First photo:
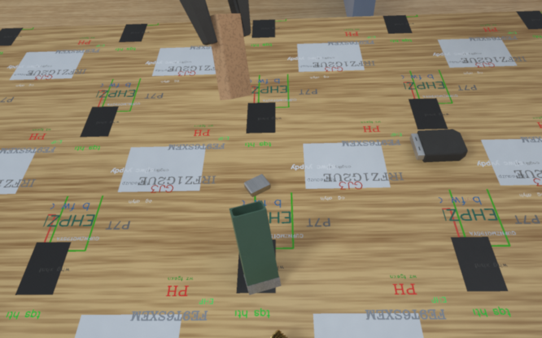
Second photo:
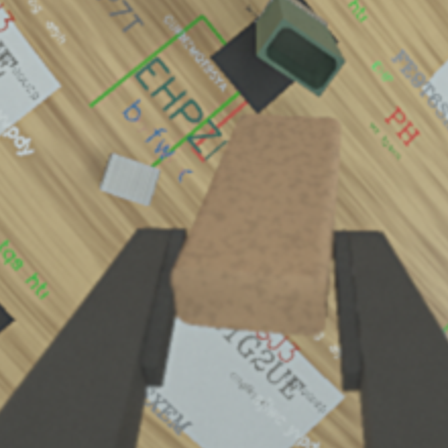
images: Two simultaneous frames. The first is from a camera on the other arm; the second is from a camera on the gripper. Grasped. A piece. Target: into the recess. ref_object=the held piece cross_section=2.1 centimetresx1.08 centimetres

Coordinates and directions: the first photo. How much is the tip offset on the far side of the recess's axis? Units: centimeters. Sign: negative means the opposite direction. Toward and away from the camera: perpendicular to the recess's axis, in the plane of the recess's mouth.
0.4
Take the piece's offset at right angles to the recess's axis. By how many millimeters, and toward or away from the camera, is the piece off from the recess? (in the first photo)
4 mm away from the camera.
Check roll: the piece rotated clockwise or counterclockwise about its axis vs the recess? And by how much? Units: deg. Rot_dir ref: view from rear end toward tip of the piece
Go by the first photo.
35° counterclockwise
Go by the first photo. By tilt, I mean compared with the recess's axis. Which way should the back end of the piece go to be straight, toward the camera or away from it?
Toward the camera, by 11°.
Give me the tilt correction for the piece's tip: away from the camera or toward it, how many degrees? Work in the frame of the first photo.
Away from the camera, 11°
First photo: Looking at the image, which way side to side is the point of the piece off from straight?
Left
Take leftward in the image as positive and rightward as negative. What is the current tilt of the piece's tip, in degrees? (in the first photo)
2°
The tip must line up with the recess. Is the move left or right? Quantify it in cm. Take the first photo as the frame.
0.7 cm left
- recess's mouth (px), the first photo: [247, 208]
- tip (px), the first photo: [236, 97]
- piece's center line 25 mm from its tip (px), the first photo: [230, 57]
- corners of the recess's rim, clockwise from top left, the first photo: [231, 208], [260, 201], [264, 208], [233, 216]
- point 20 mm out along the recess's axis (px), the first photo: [242, 184]
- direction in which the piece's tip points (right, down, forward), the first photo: [0.14, 0.96, 0.24]
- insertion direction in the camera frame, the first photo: [0.16, 0.90, 0.41]
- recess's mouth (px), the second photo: [301, 58]
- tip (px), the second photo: [288, 140]
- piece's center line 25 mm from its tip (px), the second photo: [272, 205]
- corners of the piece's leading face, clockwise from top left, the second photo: [236, 113], [341, 117], [339, 165], [238, 160]
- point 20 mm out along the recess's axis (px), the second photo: [306, 74]
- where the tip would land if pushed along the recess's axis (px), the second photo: [276, 51]
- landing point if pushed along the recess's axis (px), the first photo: [257, 204]
